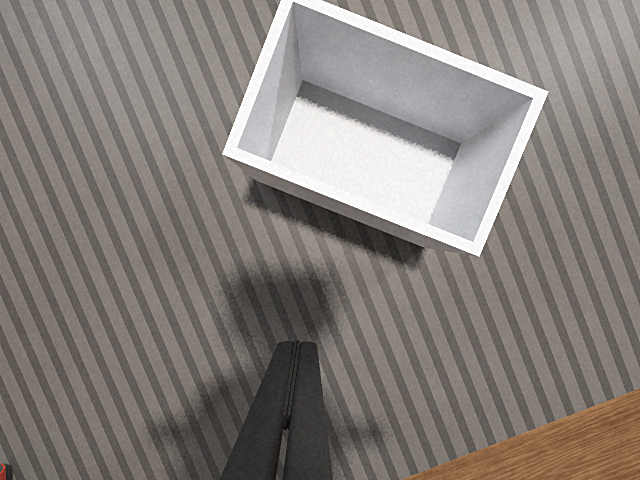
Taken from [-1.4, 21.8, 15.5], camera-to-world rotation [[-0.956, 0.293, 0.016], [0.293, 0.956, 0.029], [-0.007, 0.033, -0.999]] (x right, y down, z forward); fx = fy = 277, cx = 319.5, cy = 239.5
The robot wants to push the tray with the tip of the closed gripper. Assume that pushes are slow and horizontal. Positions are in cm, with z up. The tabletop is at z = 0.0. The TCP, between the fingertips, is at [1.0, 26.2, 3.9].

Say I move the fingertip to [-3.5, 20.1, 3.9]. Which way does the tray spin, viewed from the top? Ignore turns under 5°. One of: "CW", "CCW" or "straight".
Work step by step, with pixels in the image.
The push goes from [297, 346] to [358, 177].
In the image, it goes mostly up.
The center of mass is at [369, 149]. Projected to the push's height, it's at [375, 137].
The push's line passes through the center of mass.
Pushing up, through the center of mass, slides it with almost no turn.
Answer: straight

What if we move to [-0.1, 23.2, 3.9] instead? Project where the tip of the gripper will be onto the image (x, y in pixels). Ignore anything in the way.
[302, 271]

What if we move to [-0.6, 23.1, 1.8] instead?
[314, 259]

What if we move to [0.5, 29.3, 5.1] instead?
[330, 432]
